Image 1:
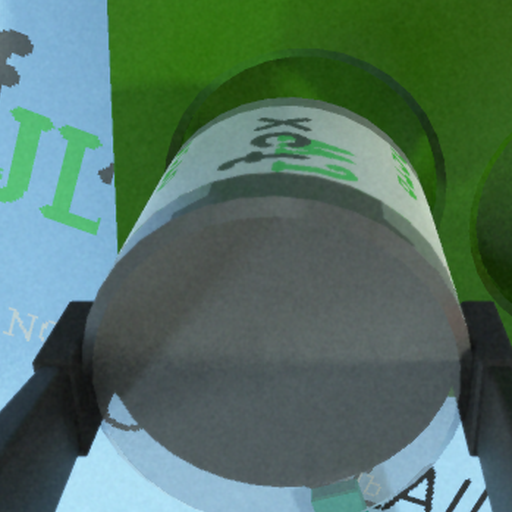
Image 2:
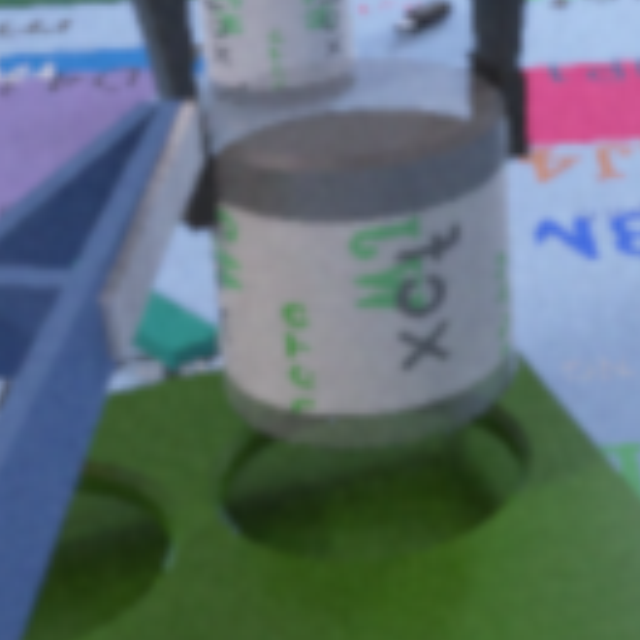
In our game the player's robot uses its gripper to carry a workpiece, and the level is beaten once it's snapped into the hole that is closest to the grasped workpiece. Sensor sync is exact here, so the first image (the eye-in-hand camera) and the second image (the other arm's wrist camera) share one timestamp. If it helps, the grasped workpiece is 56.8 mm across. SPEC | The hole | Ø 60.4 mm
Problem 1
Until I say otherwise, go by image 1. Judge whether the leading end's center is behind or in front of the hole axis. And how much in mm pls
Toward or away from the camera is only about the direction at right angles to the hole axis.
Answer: 2.0 mm behind

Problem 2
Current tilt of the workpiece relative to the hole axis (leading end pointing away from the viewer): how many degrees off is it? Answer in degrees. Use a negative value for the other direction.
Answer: 0
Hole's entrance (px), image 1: (305, 194)
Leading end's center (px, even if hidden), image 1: (292, 232)
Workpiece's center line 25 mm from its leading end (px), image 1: (287, 285)
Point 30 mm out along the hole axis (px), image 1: (301, 247)
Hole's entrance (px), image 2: (372, 462)
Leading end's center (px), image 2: (373, 376)
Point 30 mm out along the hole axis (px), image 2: (361, 329)
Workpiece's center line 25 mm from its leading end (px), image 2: (364, 263)
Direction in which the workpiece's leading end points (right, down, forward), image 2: [0.02, 0.95, 0.33]
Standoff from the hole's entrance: 18.0 mm
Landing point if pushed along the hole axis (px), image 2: (379, 454)
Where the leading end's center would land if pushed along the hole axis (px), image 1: (295, 202)

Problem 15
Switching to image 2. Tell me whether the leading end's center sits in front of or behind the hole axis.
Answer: Behind

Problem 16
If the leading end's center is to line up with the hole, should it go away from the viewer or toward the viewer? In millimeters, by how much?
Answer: 2.5 mm toward
